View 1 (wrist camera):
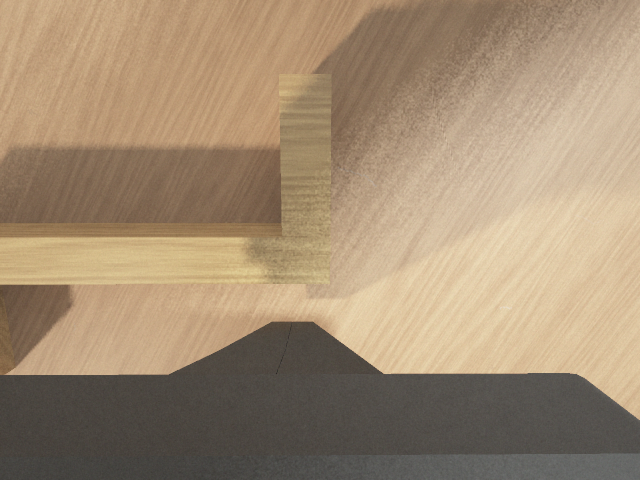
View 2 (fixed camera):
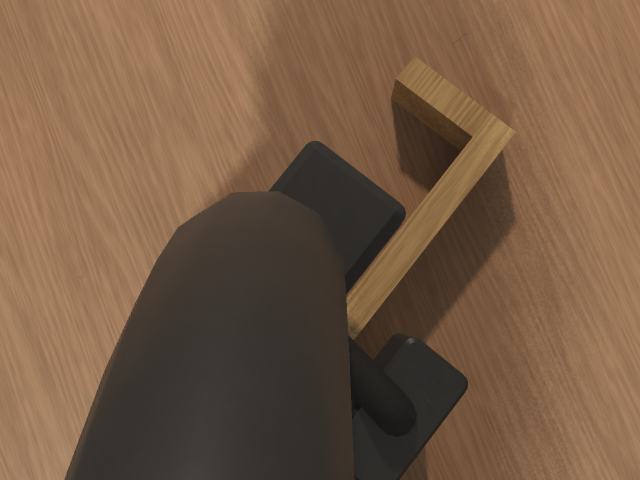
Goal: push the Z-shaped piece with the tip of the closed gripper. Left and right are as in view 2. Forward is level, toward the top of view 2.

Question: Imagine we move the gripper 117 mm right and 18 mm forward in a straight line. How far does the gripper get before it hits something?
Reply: About 30 mm
